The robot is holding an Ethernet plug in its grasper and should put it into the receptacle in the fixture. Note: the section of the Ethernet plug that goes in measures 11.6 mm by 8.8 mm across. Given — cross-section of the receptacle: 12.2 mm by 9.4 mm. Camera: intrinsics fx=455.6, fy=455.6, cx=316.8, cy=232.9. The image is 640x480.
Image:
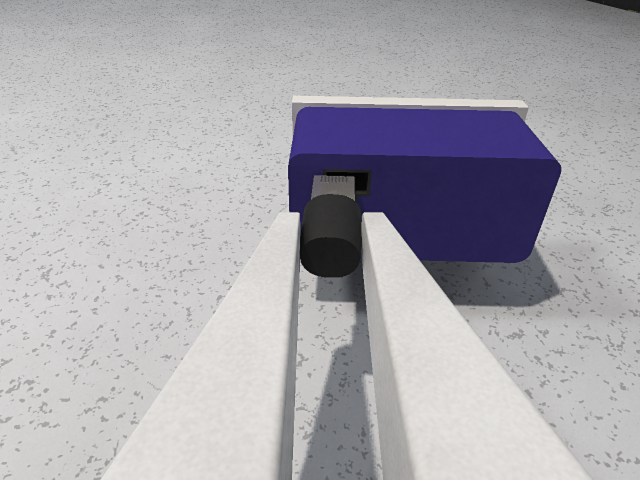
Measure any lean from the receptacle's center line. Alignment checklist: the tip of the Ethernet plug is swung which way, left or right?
right

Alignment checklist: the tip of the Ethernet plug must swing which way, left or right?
left

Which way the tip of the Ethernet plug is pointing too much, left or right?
It points too much to the right.

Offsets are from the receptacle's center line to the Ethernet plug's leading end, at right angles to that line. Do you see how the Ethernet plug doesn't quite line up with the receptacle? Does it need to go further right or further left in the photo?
It needs to go further right.

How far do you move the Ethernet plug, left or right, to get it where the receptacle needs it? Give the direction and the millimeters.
3.7 mm right

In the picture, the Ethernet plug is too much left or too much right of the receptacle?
Too much left
